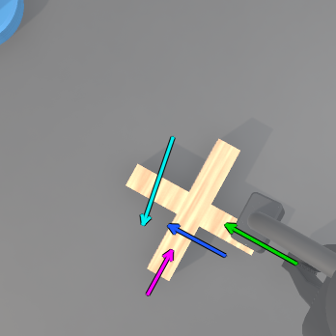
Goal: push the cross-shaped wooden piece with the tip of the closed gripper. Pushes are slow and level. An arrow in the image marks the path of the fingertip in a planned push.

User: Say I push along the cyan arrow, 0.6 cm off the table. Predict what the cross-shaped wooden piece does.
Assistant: It slides, and turns counterclockwise by about 40° (seen from above).
